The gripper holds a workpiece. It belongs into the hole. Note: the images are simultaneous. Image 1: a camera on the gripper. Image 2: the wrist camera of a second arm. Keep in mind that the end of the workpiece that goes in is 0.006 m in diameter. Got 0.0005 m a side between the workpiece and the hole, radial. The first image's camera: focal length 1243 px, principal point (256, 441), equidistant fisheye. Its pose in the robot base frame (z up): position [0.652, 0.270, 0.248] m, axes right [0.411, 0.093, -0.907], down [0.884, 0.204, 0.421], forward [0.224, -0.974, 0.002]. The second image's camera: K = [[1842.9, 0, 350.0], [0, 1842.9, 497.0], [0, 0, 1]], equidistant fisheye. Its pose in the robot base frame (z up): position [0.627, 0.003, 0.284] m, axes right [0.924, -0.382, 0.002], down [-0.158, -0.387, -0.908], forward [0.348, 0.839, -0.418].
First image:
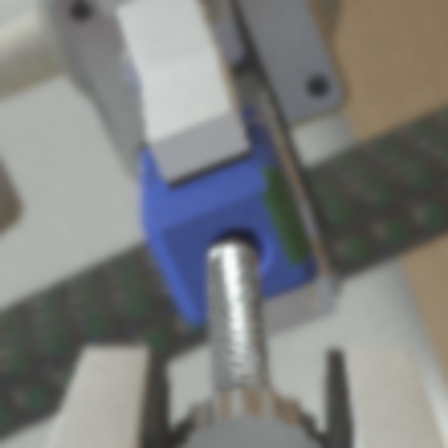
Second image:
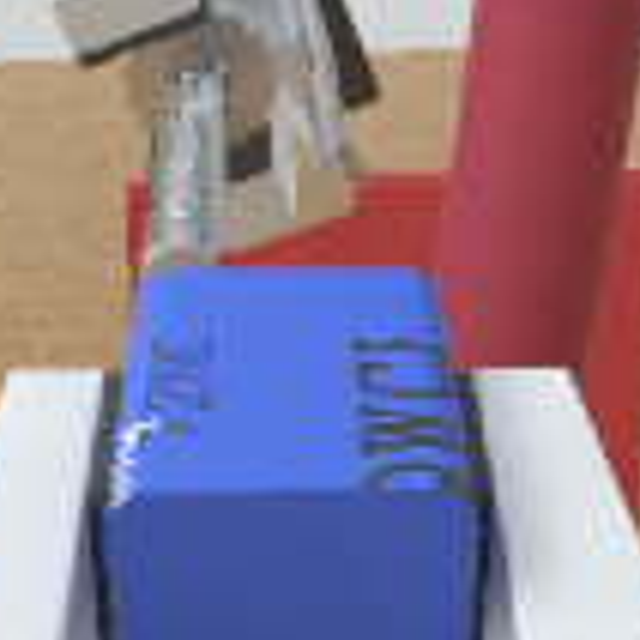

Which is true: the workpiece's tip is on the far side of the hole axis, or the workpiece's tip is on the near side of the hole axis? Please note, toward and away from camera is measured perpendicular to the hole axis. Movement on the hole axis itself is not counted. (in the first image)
near side
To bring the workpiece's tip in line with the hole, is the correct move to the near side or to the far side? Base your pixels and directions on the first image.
far side
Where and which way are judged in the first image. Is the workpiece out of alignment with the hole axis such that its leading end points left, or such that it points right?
right
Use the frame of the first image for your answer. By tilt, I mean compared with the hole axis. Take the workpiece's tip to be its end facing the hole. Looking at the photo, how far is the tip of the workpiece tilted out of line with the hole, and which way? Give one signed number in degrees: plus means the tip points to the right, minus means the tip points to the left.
3°
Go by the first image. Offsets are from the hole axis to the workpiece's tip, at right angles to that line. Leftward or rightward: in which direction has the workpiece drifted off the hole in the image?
Leftward
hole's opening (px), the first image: (239, 254)
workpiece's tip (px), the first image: (232, 264)
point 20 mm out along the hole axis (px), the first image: (252, 326)
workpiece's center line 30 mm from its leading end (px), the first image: (243, 410)
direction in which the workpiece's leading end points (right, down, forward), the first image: [-0.05, -0.58, 0.81]
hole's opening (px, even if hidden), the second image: (290, 401)
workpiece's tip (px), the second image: (178, 278)
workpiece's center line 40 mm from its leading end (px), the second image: (203, 68)
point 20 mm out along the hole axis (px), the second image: (288, 264)
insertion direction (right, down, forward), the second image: [0.04, 0.55, -0.83]
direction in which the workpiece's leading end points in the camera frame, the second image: [0.02, 0.59, -0.81]
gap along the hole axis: 19.2 mm
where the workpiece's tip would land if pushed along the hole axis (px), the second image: (165, 411)
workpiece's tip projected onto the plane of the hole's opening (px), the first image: (221, 200)
